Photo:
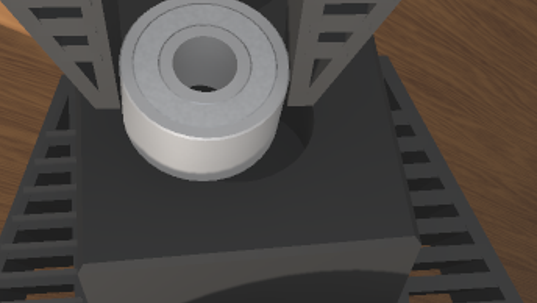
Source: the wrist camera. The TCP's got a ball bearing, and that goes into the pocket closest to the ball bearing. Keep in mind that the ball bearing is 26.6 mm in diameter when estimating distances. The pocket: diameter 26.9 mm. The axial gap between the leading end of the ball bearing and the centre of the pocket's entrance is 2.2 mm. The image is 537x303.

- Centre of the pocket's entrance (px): [236, 118]
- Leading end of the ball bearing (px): [200, 110]
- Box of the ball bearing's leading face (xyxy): [123, 45, 277, 180]
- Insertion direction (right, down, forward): [0.03, 0.43, 0.90]
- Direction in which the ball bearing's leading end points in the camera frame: [-0.06, 0.30, 0.95]
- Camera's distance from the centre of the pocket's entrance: 14.1 cm
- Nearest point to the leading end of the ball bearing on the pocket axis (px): [236, 109]
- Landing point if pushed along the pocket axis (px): [201, 119]

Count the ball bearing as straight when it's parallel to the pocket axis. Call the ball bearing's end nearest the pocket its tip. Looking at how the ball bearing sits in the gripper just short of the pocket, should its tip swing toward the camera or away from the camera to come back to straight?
Its tip should swing 7.9° toward the camera.

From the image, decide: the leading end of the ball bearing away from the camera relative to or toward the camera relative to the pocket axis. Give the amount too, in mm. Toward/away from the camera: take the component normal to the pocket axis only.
Toward, 0.1 mm

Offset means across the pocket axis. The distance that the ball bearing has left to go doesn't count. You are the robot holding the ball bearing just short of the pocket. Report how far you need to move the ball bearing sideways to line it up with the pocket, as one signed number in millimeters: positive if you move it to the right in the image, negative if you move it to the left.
+6.1 mm
